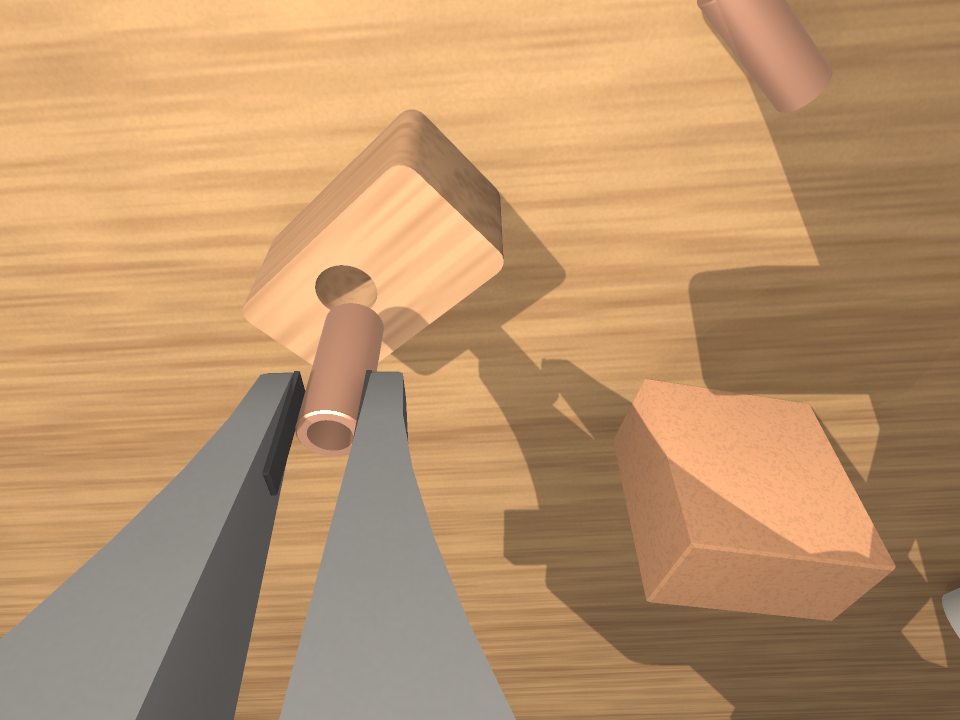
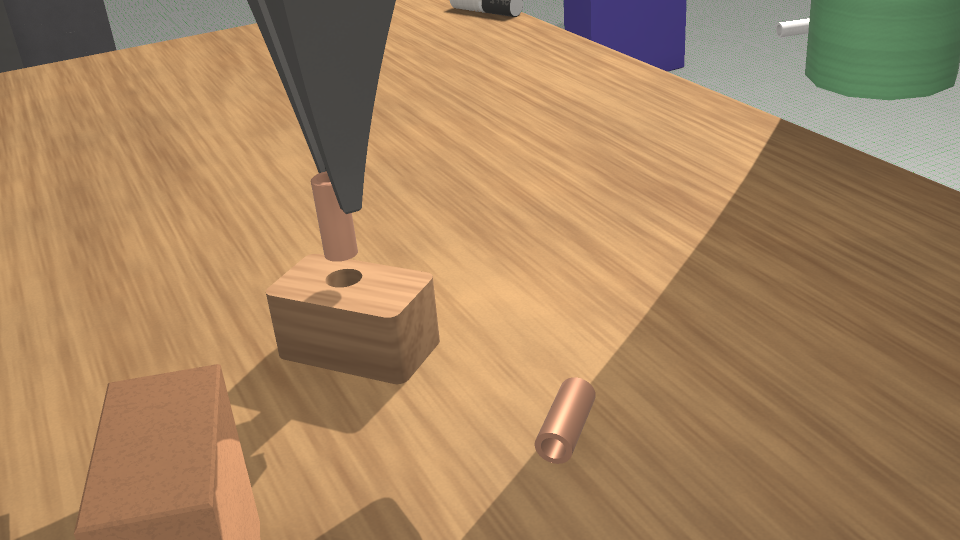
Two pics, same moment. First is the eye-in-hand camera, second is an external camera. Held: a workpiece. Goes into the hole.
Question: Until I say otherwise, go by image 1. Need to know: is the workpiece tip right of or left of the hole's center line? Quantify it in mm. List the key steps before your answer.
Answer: Tip at (354, 326), hole at (346, 291)
Gap along the axis ≈ 9.7 mm
Pushed straight in, it lands at (362, 291)
Its miss has a component of 15.8 px right
Scale that way ≈ 5.77 px/mm
Offset = 15.8 / 5.77 = 2.7 mm
Final answer: 2.7 mm right
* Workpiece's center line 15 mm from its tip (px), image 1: (340, 390)
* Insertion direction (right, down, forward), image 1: [0.00, -0.67, 0.74]
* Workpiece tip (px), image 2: (341, 253)
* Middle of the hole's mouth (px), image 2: (343, 277)
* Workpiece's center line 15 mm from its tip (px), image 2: (333, 206)
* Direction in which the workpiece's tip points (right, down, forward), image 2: [0.08, 0.86, 0.50]
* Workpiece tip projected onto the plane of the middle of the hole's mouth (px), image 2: (345, 282)
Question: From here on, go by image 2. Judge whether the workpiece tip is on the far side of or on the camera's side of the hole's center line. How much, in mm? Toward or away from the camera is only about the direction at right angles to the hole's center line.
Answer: 2.8 mm to the camera's side
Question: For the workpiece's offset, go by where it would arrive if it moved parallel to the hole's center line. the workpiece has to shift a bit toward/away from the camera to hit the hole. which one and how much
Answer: away, 2.8 mm
